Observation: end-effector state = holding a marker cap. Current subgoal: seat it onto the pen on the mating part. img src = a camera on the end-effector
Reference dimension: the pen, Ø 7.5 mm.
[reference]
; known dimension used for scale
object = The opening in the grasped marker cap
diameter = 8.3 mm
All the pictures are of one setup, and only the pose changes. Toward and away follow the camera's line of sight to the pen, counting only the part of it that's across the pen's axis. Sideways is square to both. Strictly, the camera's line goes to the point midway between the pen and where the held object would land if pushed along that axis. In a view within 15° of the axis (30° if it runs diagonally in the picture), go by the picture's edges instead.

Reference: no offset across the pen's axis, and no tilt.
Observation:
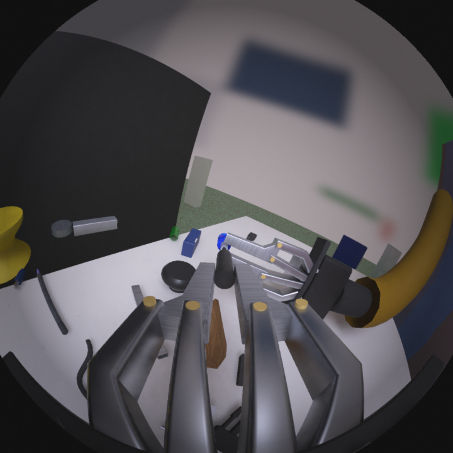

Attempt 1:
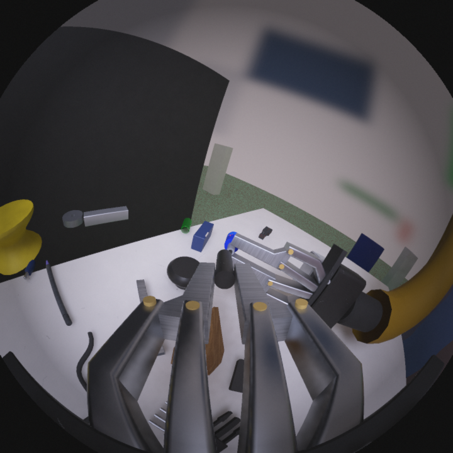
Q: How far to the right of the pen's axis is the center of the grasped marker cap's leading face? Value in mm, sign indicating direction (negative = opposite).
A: -4
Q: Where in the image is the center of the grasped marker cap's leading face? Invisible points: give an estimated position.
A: (224, 256)
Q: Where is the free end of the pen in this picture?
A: (229, 256)

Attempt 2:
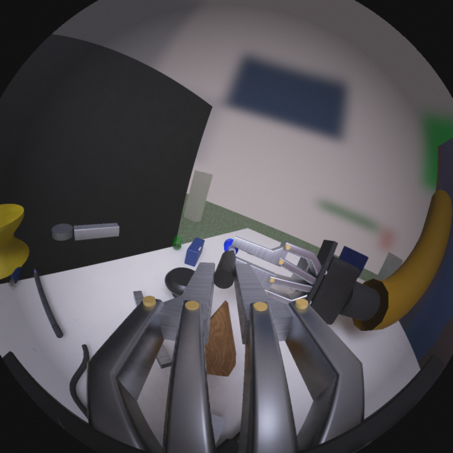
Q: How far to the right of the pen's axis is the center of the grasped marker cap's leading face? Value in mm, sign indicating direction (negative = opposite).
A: -4
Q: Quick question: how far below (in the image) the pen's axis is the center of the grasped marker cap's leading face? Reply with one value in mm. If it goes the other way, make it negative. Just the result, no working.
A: 1
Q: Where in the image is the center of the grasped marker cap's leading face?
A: (228, 257)
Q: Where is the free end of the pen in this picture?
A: (232, 254)

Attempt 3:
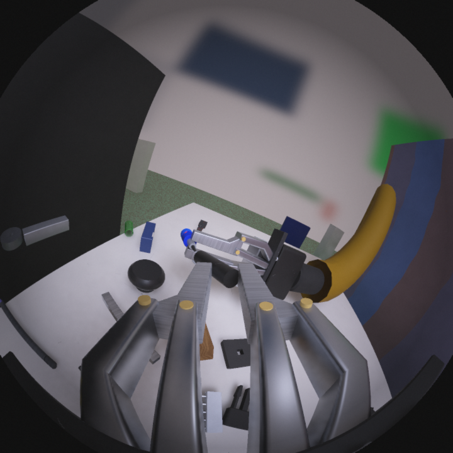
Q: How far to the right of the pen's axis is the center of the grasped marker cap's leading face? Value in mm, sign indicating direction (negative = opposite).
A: 1
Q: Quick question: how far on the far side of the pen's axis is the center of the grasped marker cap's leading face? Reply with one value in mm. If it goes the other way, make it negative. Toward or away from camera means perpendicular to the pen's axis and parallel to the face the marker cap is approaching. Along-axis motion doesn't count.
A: -2
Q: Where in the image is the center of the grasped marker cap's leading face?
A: (200, 257)
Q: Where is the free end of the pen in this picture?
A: (194, 250)
